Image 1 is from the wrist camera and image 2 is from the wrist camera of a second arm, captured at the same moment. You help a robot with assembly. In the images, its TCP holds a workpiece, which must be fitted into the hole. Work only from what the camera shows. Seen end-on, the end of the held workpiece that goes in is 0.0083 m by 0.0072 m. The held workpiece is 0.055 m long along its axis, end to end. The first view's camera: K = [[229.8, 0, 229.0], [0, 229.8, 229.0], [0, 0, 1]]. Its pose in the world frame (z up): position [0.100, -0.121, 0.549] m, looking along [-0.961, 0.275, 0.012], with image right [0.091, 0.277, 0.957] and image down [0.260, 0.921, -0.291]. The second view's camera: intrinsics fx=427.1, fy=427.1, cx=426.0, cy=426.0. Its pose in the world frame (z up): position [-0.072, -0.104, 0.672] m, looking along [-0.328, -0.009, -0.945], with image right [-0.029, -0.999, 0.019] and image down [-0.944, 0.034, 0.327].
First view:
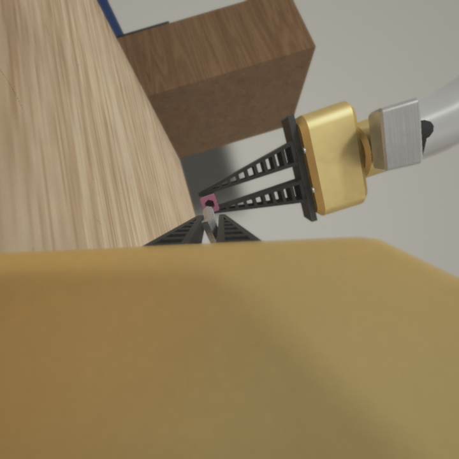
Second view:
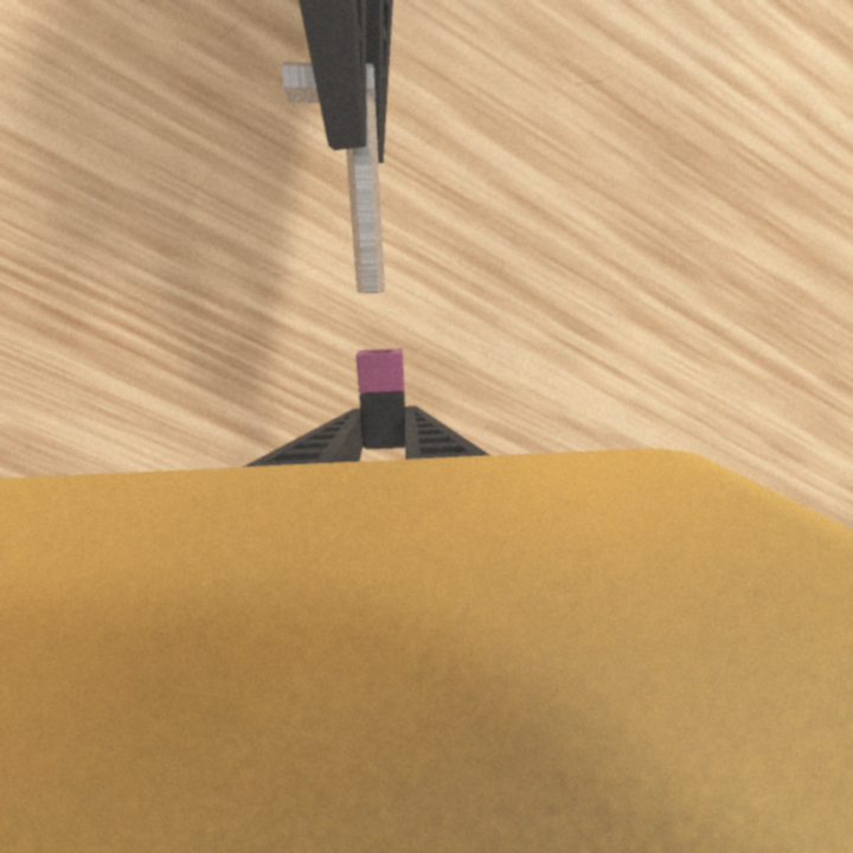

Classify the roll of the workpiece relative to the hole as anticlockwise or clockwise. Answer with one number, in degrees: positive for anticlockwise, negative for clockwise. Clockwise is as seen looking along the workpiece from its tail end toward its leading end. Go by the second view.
4
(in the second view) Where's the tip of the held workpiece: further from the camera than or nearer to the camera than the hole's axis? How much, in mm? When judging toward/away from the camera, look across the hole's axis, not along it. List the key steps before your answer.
Leading end at (371, 292), hole at (380, 351)
Gap along the axis ≈ 17.1 mm
Pushed straight in, it lands at (374, 351)
Its miss has a component of 0.6 px further from the camera
Scale that way ≈ 0.42 px/mm
Offset = 0.6 / 0.42 = 1.4 mm
Final answer: Further, 1.4 mm
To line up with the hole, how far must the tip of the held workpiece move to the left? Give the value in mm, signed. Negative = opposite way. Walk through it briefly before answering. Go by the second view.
Leading end at (371, 292), hole at (380, 351)
Gap along the axis ≈ 17.1 mm
Pushed straight in, it lands at (374, 351)
Its miss has a component of 5.3 px to the left
Scale that way ≈ 3.3 px/mm
Offset = 5.3 / 3.3 = 1.6 mm
Final answer: -1.6
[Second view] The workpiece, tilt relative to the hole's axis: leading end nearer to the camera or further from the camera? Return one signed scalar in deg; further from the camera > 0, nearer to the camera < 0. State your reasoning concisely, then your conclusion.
If it were straight, the workpiece would be seen about 90° from end-on
It's seen about 87° from end-on
Its tail end leans 90 - 87 = 3° nearer to the camera, so its leading end points further from the camera
Final answer: 3
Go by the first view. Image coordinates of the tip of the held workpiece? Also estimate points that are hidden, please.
(208, 210)
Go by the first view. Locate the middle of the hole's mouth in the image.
(209, 204)
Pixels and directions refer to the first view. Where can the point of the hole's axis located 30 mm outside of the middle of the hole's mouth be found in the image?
(208, 211)
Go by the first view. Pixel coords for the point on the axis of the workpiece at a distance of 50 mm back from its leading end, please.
(210, 226)
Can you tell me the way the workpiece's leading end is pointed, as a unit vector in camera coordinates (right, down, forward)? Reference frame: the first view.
[-0.11, -0.25, 0.96]
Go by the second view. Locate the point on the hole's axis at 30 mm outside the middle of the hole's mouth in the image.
(373, 244)
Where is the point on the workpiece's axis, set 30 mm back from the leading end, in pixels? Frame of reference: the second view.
(363, 176)
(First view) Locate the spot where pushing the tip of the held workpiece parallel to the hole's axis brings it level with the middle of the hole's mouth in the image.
(209, 207)
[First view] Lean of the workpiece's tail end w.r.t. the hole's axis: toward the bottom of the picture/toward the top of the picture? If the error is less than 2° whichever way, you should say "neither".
neither
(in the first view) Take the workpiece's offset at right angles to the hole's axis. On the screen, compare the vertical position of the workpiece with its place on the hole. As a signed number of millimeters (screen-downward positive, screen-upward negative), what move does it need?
-2.0 mm
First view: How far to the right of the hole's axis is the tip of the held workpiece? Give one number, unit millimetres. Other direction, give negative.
-0.6
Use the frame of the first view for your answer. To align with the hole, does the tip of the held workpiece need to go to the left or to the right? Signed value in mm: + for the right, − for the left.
0.6
